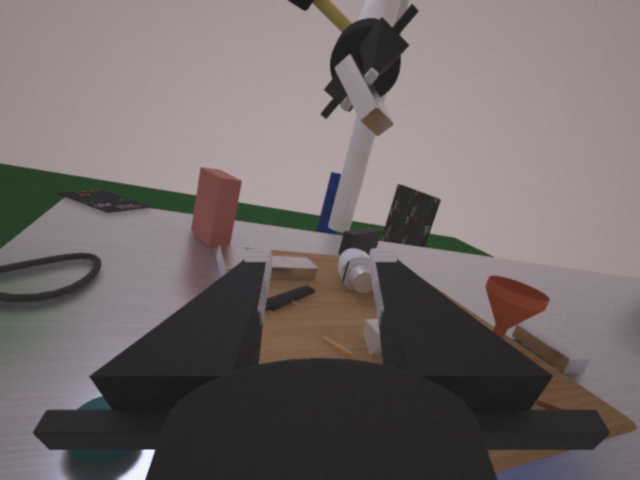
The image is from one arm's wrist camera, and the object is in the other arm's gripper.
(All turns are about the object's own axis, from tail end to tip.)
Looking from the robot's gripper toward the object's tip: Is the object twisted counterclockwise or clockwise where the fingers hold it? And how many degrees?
Counterclockwise, 13 degrees
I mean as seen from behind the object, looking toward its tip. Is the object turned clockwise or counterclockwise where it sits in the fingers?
Counterclockwise
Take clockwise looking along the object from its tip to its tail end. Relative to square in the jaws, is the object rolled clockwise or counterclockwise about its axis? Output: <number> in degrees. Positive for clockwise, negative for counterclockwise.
13
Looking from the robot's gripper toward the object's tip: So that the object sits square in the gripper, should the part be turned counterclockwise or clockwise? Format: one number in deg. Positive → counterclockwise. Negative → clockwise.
-13
